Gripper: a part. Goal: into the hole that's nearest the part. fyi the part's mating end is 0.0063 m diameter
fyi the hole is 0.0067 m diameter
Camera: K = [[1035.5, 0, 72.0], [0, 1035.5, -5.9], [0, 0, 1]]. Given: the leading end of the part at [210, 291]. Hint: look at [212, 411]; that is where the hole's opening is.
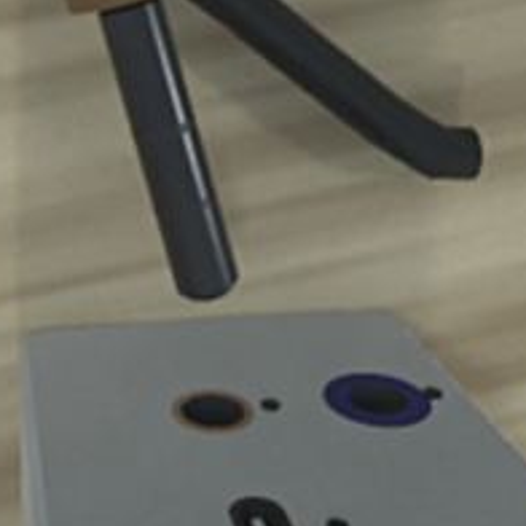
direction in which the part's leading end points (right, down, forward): [0.28, 0.96, 0.10]
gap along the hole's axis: 15.0 mm
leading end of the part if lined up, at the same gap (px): [212, 272]
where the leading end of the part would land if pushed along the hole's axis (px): [210, 436]
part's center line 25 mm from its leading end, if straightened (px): [209, 37]
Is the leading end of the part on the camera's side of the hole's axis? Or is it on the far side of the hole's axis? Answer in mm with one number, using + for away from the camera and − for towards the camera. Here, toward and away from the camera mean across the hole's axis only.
-4.7
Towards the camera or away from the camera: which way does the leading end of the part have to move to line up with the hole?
away
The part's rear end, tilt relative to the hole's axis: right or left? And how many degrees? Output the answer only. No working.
left, 15°
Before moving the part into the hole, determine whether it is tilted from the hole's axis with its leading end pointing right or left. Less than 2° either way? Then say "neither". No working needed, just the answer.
right
